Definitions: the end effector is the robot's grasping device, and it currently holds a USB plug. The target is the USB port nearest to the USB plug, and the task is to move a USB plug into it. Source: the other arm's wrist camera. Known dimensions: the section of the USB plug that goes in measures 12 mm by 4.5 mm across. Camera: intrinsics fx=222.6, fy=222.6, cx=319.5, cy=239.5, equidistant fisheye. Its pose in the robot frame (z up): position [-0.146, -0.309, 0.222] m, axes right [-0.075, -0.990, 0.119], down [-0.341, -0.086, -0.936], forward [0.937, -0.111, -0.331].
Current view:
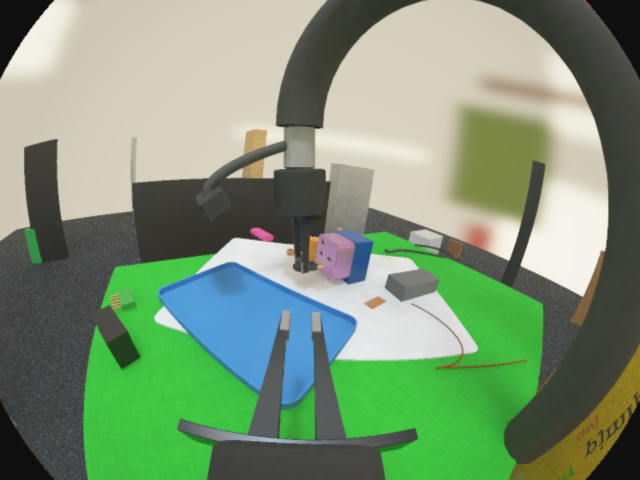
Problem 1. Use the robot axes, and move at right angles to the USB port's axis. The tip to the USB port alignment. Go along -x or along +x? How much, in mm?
Unclear from this view: probably between 2.0 mm -x and 10.0 mm +x. A closer look or another angle would help.
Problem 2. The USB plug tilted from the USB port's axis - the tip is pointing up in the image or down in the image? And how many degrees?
down, 2.0 deg
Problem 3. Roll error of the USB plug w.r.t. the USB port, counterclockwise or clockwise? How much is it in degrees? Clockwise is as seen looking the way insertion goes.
Hard to tell from this view: somewhere between 32.0 deg clockwise and 25.0 deg counterclockwise. I'd look again from closer, or from another side.
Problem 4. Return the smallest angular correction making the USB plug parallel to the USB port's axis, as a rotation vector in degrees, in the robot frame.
[-2, -1, 0]
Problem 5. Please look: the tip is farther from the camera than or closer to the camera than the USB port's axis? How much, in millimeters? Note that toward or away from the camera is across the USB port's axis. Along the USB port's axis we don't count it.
Hard to tell from this view: probably between 2.0 mm closer and 11.0 mm farther. A closer look or another angle would help.
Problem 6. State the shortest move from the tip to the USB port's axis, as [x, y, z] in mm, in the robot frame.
[2.0, 0.9, 6.6]
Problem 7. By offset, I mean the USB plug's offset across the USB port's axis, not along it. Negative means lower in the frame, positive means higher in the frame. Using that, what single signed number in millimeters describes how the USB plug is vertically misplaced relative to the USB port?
-6.8 mm
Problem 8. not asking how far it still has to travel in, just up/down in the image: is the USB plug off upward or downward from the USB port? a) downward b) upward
a
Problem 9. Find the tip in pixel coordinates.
[321, 264]
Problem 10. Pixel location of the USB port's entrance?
[328, 259]
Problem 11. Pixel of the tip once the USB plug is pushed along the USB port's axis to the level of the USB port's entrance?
[329, 263]
